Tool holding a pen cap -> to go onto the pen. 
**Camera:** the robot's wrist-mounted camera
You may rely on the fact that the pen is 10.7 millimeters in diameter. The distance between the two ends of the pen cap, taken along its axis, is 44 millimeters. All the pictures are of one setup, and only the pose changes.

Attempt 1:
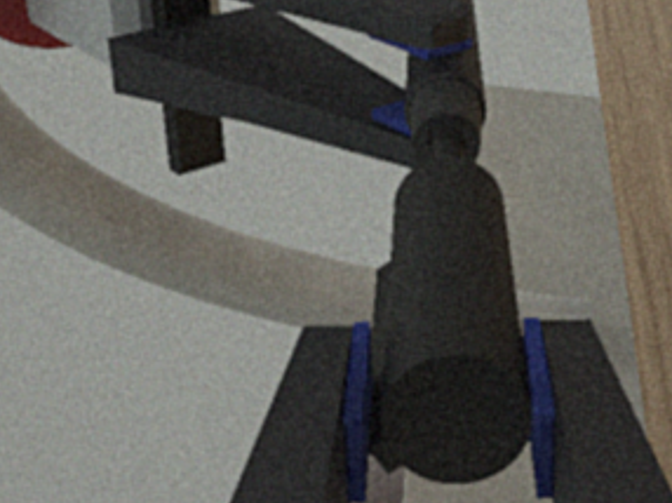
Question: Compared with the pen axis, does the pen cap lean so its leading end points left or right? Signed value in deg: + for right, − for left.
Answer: 0
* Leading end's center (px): (448, 206)
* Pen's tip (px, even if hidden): (447, 169)

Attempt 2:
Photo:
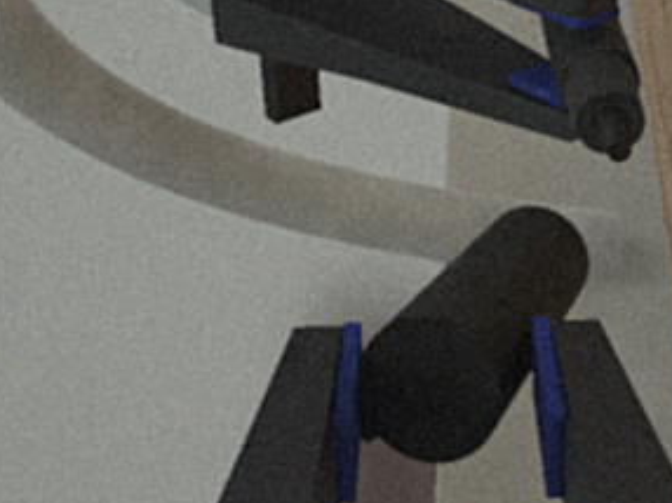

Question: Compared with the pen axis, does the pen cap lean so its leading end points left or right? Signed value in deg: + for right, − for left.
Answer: +13
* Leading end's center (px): (535, 259)
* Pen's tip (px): (619, 152)

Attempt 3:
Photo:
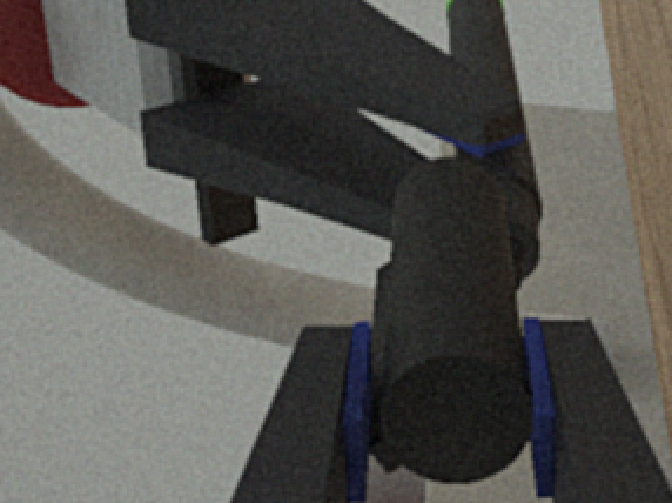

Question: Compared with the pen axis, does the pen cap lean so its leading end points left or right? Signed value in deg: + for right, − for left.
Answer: 0
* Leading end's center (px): (448, 206)
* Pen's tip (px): (509, 284)

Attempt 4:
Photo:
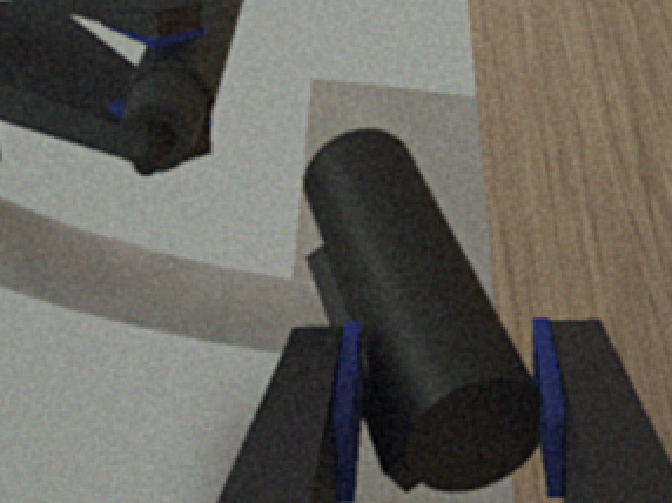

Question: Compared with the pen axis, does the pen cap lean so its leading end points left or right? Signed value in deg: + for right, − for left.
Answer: -15
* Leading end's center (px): (358, 175)
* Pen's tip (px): (145, 164)

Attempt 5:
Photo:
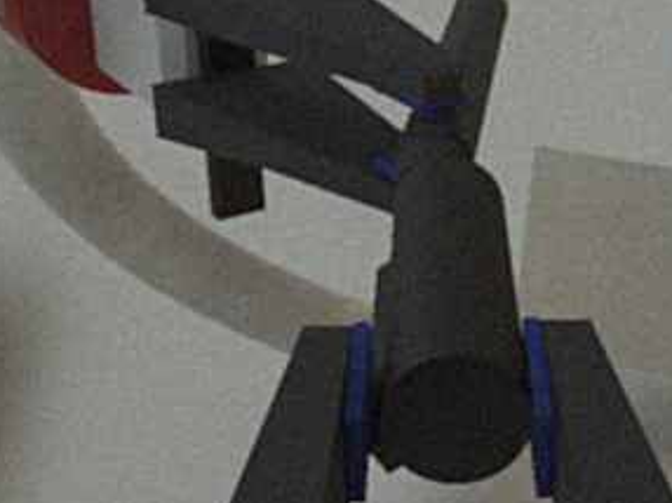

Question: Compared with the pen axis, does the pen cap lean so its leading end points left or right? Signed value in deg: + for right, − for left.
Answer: -7
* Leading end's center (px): (448, 206)
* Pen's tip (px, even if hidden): (415, 217)

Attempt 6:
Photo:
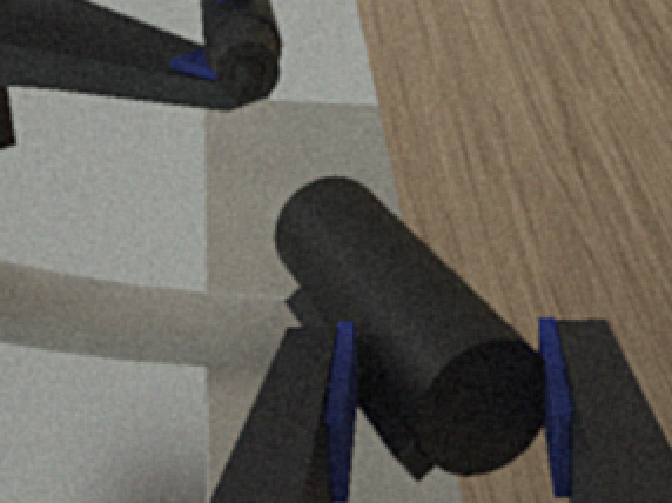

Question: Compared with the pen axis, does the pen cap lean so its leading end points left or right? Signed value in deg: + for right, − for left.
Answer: -13
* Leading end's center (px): (327, 228)
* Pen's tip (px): (251, 90)

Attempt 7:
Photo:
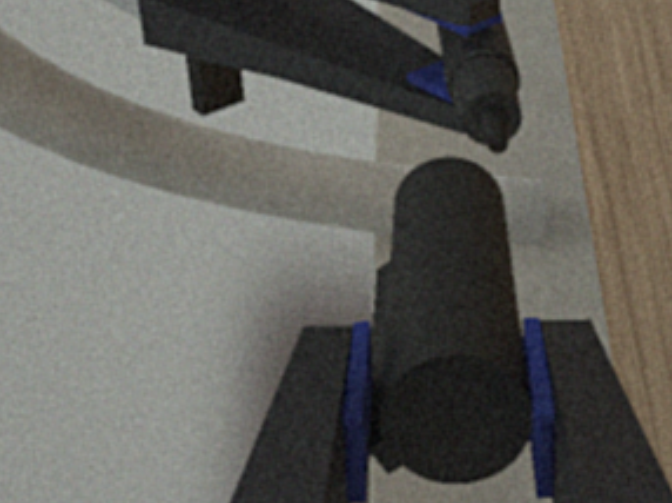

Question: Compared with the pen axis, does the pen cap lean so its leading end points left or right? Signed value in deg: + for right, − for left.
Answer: +2
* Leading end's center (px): (448, 206)
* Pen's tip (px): (497, 144)
